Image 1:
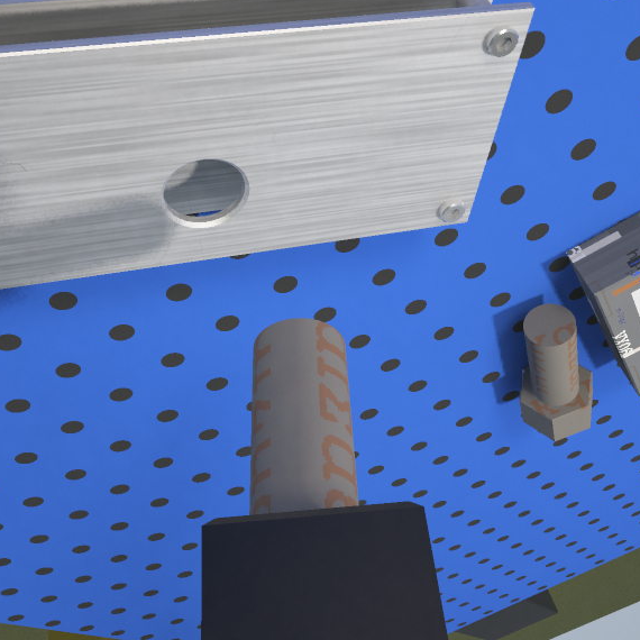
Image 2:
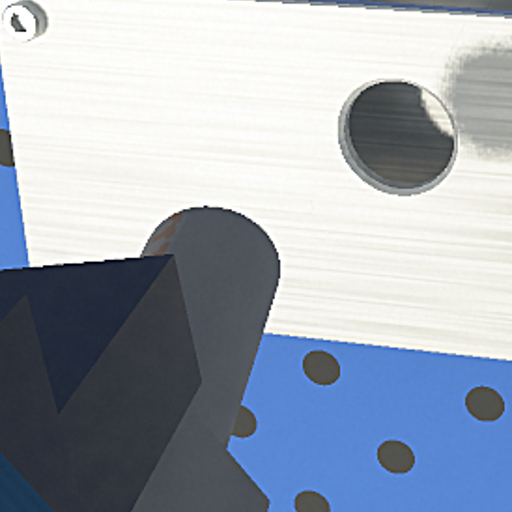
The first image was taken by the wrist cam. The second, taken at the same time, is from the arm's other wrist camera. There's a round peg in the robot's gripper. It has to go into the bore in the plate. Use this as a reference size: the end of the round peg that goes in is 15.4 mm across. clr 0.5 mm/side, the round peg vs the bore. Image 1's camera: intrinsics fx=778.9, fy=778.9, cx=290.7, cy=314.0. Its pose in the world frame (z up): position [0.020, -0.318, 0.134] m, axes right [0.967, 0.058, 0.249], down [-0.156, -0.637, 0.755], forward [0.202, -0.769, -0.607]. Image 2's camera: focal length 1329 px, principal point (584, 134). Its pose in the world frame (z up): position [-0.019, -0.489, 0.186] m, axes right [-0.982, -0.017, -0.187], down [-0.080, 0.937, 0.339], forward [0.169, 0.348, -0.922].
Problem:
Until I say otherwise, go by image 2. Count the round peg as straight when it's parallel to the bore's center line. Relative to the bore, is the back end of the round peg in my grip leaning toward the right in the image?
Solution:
Yes
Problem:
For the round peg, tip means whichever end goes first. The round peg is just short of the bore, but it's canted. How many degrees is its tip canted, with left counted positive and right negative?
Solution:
+14°
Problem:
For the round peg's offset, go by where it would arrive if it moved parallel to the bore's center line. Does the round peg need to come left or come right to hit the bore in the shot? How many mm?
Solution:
Right, 8.2 mm
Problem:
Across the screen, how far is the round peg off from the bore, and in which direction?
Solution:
8.2 mm to the left
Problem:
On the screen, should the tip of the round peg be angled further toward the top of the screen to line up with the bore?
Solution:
No
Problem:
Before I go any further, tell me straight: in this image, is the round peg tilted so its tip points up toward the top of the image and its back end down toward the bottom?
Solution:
Yes
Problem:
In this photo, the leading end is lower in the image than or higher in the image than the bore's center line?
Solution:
Lower
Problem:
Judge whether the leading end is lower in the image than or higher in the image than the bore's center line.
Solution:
Lower
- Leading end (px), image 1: (299, 349)
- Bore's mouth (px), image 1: (205, 194)
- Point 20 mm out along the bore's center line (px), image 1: (225, 267)
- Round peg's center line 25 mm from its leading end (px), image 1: (303, 480)
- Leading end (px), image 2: (212, 265)
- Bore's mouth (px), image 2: (397, 137)
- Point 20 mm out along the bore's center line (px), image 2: (347, 190)
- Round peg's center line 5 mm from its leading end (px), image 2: (203, 288)
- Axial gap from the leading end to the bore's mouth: 41.7 mm
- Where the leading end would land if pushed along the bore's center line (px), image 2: (342, 140)
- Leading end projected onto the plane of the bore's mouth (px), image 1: (245, 185)
